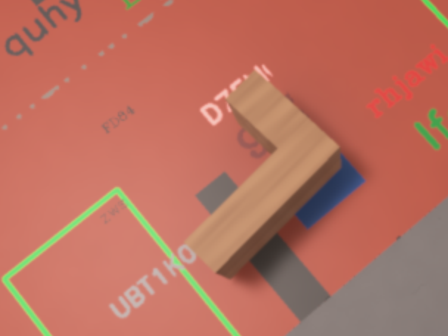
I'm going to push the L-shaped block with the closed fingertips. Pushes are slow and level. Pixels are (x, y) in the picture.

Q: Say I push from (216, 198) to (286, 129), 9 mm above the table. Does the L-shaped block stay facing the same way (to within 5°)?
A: No
